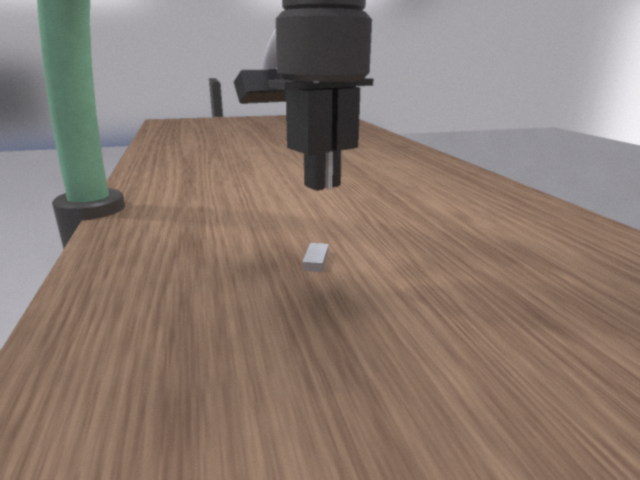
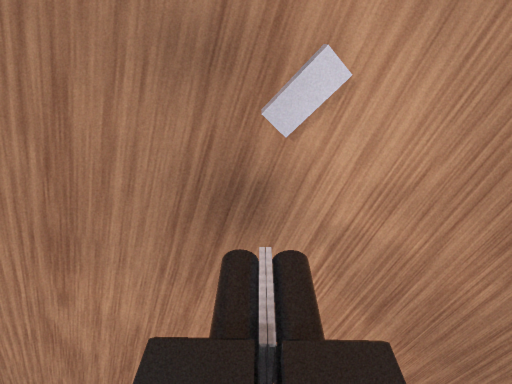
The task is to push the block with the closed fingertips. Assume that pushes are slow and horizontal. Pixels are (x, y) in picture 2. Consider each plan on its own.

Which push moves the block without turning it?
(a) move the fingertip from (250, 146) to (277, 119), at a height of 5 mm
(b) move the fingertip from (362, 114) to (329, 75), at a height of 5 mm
(a)

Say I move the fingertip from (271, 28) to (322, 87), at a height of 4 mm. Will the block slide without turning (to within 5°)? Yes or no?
No

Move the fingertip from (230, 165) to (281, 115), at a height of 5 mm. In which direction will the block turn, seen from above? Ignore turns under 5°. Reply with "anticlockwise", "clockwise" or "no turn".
no turn

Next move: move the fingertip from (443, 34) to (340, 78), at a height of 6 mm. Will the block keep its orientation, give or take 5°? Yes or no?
Yes
